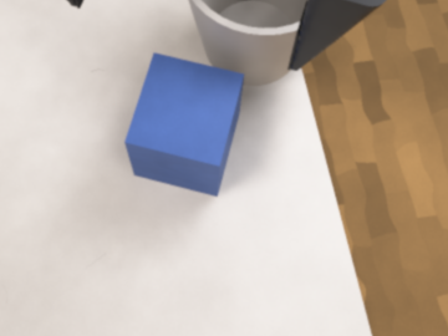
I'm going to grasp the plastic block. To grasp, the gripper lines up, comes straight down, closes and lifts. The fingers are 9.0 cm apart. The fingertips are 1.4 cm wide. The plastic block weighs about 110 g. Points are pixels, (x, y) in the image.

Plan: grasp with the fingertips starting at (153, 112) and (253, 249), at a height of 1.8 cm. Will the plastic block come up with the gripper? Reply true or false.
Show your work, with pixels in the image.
Way in: a finger hits the plastic block at (159, 77).
Answer: false
